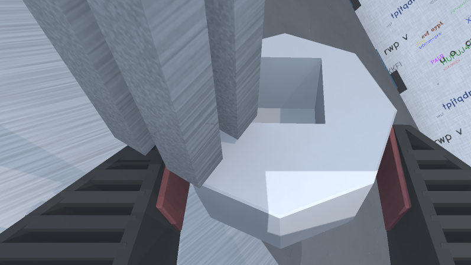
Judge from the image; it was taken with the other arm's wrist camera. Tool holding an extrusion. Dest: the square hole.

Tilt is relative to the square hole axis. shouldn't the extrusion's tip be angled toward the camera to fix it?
yes

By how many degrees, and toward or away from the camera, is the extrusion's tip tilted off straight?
3 degrees, away from the camera.

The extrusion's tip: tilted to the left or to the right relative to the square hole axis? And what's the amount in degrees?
6 degrees left

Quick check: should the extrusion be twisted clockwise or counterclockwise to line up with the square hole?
counterclockwise

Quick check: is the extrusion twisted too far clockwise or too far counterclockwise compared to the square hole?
clockwise

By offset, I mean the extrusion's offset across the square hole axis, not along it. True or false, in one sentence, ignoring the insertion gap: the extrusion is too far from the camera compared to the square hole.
False, it is not too far from the camera.
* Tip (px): [189, 125]
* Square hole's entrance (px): [279, 87]
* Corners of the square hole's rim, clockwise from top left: [240, 56], [321, 57], [325, 123], [231, 122]
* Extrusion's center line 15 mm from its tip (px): [175, 73]
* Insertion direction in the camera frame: [0.00, 0.51, 0.86]
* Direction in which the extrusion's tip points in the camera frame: [-0.11, 0.48, 0.87]
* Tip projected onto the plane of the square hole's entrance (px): [193, 134]
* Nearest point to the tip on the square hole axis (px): [279, 78]
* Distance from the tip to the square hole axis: 23 mm
